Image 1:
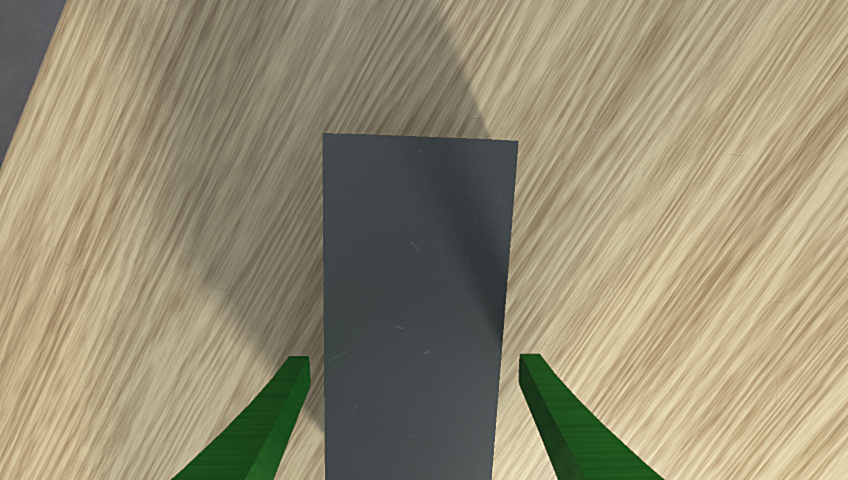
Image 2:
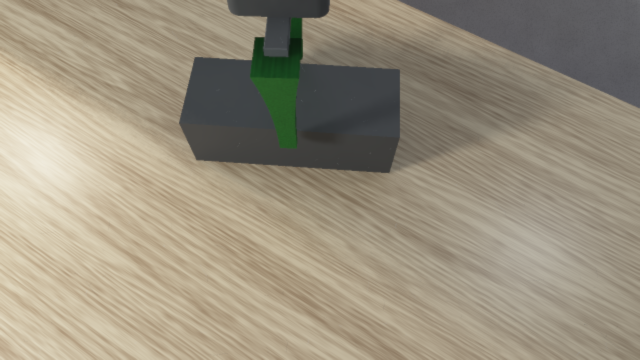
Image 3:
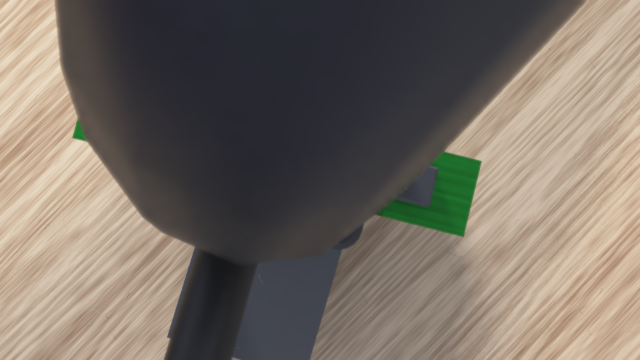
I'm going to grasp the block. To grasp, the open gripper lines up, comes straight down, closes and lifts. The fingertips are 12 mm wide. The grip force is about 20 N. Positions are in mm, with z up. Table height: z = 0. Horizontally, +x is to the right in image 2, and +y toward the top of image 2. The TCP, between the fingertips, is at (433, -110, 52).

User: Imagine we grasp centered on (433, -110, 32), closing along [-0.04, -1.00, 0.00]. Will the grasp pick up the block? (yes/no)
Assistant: yes
